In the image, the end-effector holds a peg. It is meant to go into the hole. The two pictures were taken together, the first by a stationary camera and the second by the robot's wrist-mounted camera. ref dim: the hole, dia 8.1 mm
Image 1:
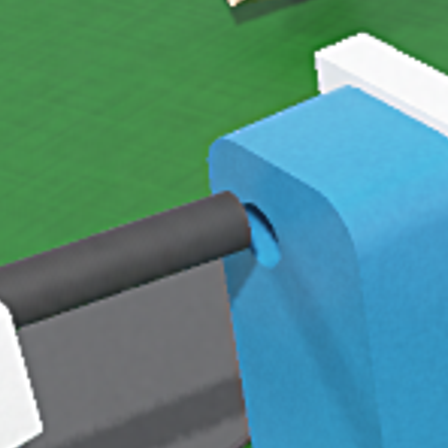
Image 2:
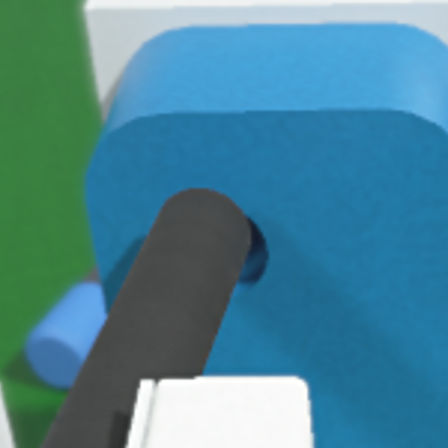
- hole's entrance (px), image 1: (259, 235)
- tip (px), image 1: (235, 220)
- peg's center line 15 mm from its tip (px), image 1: (118, 260)
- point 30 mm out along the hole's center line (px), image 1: (33, 337)
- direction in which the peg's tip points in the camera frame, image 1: [0.79, -0.29, 0.54]
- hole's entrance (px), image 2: (215, 251)
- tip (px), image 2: (203, 232)
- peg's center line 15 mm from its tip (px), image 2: (164, 322)
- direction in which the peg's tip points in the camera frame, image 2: [0.03, -0.57, 0.82]
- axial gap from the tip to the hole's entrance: 3 mm
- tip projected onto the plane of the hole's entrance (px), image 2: (207, 216)
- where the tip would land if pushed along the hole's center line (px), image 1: (254, 211)
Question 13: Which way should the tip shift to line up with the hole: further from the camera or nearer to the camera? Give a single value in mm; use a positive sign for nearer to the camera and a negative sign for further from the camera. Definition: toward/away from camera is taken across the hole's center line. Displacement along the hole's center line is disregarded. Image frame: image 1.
-1
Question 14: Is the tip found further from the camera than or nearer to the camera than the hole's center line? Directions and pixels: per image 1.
nearer
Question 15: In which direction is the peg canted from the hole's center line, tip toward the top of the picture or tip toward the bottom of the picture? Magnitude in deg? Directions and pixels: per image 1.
4.8 degrees down
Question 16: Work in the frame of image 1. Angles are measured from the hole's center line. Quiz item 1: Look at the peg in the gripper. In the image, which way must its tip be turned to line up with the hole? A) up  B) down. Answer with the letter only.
A
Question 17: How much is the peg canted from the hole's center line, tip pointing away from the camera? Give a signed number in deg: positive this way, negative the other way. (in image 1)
-1.1
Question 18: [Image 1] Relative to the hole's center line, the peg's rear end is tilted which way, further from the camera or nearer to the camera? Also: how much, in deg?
1.1 degrees further
